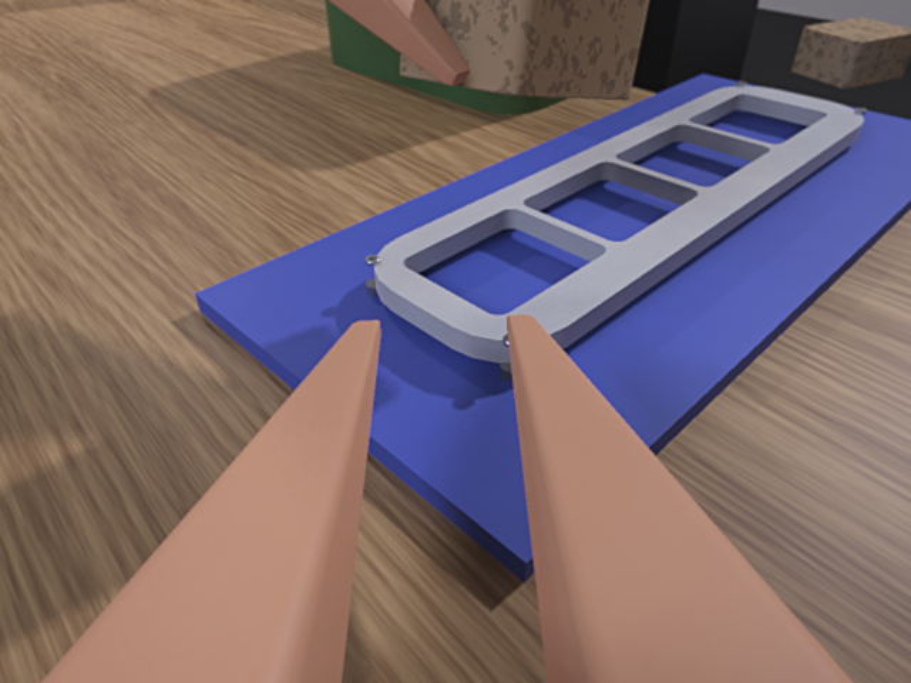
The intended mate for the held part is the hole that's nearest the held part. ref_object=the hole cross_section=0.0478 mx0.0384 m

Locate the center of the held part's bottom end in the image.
[516, 87]
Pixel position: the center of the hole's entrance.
[505, 255]
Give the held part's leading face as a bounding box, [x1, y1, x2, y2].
[394, 74, 633, 100]
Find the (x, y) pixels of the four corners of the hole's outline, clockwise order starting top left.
[396, 262], [510, 206], [611, 249], [498, 319]
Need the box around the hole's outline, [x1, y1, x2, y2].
[396, 206, 611, 319]
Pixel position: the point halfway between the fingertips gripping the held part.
[542, 52]
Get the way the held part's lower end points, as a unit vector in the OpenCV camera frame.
[-0.11, 0.91, 0.41]
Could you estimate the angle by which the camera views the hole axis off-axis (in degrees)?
59°
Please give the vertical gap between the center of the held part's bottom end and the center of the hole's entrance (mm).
46.7 mm
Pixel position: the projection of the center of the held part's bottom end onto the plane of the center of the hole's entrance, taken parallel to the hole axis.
[508, 257]
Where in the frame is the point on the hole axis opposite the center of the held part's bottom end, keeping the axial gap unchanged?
[512, 86]
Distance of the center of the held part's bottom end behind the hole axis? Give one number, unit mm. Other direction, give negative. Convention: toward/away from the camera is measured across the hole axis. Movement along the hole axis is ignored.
-0.8
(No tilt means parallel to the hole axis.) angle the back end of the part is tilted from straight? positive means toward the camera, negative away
-14°
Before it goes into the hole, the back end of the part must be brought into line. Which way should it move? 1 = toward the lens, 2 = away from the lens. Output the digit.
1
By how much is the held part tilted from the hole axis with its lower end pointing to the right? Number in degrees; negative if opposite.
-6
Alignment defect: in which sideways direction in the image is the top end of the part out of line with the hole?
Right
